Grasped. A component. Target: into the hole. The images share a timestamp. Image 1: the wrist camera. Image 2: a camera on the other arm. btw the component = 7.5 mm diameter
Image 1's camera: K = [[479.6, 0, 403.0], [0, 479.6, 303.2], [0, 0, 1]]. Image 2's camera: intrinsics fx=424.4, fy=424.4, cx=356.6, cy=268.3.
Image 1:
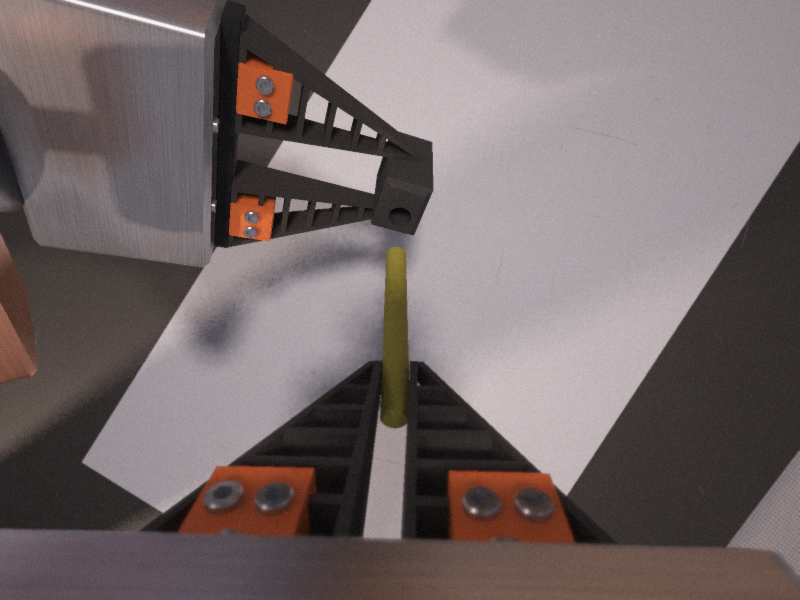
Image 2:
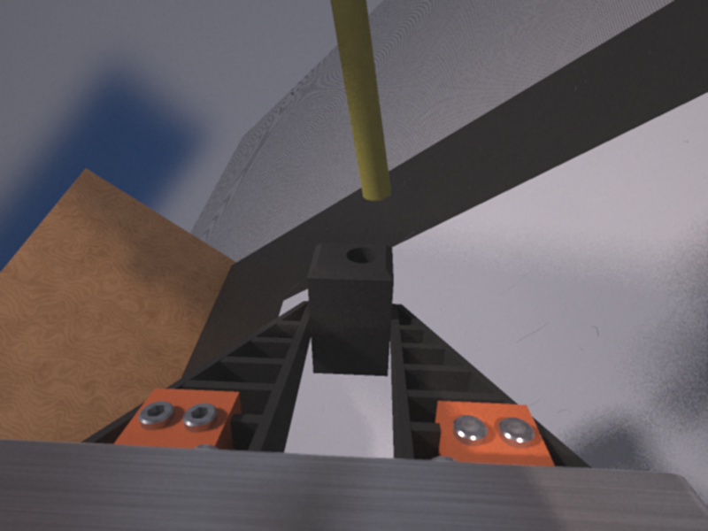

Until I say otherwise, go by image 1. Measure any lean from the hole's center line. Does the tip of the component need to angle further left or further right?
Further right
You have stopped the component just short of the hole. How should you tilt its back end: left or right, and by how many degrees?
Left, 2°
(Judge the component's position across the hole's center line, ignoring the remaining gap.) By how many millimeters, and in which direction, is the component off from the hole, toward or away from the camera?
3.8 mm away from the camera
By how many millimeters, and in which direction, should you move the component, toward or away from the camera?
3.8 mm toward the camera
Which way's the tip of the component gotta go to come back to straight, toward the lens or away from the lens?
Toward
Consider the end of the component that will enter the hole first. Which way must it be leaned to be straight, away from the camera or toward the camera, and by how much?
Toward the camera, 10°
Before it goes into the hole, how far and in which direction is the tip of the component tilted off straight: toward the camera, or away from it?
10° away from the camera
